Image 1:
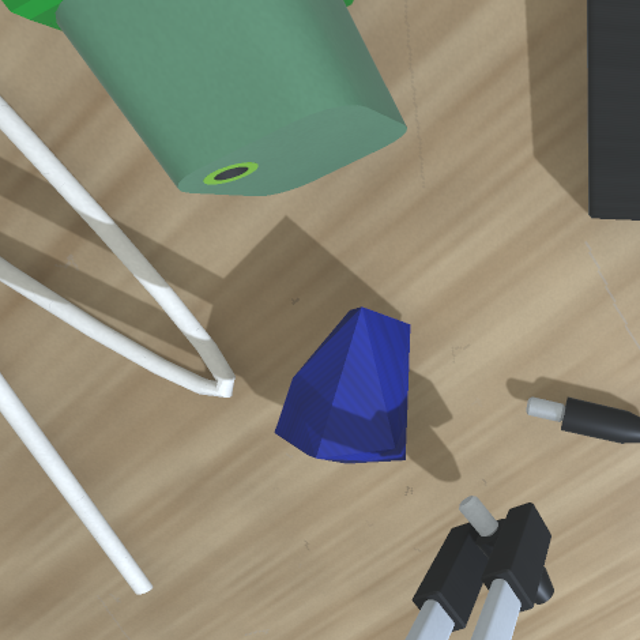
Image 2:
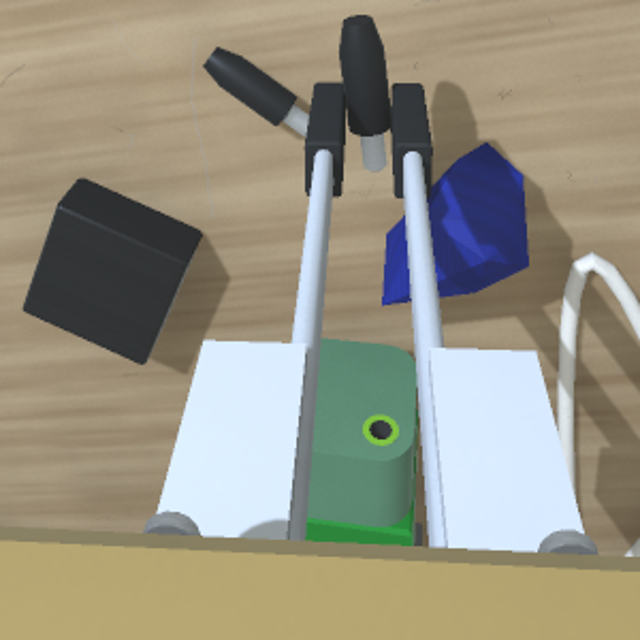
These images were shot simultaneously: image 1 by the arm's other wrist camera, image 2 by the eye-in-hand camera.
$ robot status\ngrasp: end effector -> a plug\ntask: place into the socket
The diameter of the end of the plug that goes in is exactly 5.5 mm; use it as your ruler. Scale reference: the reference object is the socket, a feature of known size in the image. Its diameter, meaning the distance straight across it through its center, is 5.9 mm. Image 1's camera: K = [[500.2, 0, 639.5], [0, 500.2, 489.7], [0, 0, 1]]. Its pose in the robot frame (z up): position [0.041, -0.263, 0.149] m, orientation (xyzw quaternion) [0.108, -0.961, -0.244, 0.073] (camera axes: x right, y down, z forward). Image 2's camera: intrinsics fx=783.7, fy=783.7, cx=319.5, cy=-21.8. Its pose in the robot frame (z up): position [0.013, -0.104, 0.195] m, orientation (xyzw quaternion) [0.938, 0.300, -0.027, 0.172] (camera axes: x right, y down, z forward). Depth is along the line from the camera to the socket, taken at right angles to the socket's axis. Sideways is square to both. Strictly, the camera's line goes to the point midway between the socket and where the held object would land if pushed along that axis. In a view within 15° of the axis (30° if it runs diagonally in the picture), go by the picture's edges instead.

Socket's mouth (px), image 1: [231, 173]
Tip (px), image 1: [466, 500]
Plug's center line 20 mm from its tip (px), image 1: [511, 555]
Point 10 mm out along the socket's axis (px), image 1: [270, 231]
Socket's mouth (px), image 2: [380, 429]
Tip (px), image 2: [375, 167]
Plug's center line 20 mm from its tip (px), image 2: [366, 89]
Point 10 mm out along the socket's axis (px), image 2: [381, 399]
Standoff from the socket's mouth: 76.5 mm
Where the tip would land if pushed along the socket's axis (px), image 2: [373, 422]
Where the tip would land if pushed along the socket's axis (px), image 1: [247, 169]
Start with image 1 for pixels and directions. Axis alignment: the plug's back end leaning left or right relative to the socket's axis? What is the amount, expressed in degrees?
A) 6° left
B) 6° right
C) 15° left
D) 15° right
B
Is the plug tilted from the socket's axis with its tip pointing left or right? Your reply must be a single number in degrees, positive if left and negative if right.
6
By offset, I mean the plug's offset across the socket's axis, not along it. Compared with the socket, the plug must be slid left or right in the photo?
Left
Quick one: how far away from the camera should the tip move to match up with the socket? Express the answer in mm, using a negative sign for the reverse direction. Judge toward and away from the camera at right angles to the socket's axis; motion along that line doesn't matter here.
-1.0
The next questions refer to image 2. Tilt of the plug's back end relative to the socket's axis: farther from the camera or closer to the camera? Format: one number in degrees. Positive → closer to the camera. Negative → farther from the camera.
0
